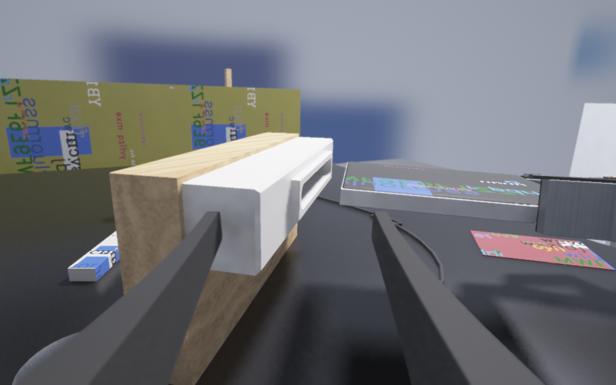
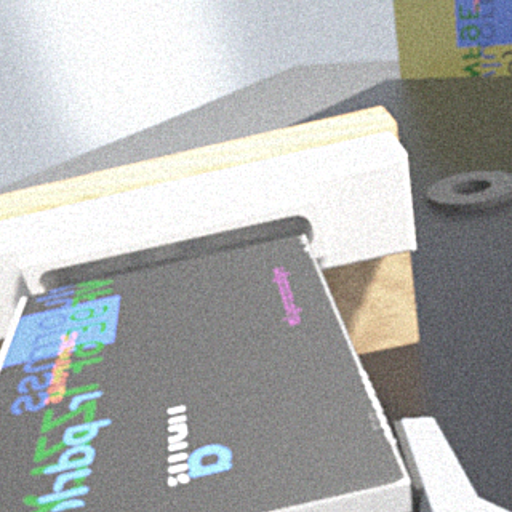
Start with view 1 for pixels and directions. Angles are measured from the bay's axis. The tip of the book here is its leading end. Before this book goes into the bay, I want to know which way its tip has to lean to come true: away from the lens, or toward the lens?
Away from the lens
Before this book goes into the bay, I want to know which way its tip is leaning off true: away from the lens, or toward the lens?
Toward the lens
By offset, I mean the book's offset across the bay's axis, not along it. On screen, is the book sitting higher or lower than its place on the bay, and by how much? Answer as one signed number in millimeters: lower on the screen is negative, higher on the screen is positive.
+0.9 mm
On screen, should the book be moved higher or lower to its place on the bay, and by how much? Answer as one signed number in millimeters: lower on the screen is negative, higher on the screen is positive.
-0.9 mm
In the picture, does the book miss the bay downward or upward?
It misses upward in the picture.
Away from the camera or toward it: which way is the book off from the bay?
toward
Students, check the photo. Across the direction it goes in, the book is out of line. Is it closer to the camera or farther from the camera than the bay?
Closer
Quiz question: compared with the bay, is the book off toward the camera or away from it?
Toward it
